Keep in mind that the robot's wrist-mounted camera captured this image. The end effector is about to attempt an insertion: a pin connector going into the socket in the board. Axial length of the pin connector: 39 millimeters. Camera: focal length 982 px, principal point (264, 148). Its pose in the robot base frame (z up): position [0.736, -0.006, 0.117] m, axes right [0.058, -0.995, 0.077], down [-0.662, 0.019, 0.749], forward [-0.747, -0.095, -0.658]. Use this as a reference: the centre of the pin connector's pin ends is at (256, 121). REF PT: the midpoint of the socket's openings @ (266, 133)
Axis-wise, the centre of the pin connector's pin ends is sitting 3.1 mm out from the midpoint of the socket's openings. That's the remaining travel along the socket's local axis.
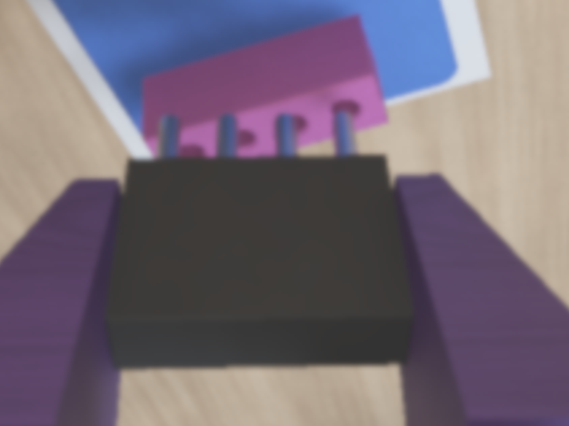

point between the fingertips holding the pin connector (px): (257, 213)
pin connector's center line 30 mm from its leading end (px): (258, 281)
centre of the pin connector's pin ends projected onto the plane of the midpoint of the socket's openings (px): (254, 106)
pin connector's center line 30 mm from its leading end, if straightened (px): (274, 305)

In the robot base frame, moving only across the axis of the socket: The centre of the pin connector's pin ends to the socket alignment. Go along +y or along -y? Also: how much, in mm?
-y, 2 mm

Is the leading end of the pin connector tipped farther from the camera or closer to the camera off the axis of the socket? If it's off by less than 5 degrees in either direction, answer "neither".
farther

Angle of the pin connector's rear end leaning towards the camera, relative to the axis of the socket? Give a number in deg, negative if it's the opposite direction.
9

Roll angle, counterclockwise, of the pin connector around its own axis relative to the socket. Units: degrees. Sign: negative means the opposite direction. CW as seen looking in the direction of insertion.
-18

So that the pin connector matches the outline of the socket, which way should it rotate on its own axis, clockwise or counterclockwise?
counterclockwise

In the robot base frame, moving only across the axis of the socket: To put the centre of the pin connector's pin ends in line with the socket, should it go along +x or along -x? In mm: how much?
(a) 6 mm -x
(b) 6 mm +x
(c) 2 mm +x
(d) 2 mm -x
a

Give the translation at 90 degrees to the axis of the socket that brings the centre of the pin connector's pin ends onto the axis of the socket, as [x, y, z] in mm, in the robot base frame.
[-5.9, -2.0, 0.0]

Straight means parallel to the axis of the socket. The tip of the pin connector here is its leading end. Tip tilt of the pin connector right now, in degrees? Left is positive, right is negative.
-3°

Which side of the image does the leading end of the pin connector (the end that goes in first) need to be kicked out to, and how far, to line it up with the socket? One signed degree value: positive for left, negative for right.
3°

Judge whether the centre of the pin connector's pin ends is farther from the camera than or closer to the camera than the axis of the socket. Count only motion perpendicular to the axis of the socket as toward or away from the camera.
closer

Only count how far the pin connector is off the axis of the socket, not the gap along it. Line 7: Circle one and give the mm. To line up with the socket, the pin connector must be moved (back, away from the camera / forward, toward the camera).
Back, away from the camera, 6 mm

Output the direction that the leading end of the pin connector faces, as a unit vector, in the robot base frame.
[-0.15, -0.07, -0.99]
